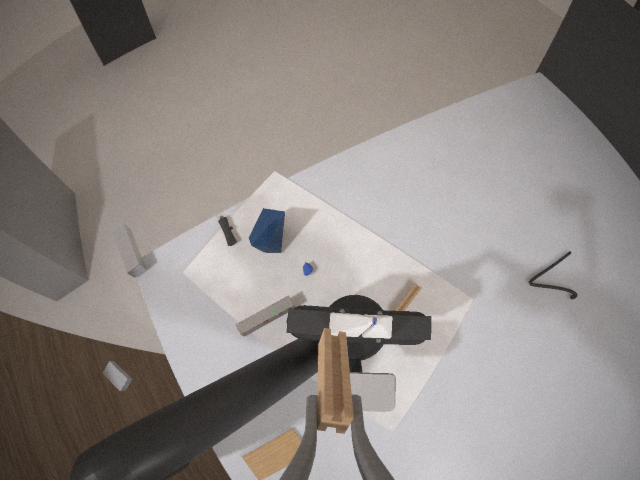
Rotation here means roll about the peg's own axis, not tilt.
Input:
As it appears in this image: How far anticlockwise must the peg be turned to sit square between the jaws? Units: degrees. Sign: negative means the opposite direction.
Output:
15
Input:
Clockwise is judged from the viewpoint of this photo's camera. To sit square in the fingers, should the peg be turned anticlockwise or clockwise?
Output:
Anticlockwise
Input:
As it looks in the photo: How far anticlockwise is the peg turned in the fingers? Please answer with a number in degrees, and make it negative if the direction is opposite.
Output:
-15
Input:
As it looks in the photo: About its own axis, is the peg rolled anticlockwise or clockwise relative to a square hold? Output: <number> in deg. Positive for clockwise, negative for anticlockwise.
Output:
15
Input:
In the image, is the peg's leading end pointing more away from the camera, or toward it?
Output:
Away
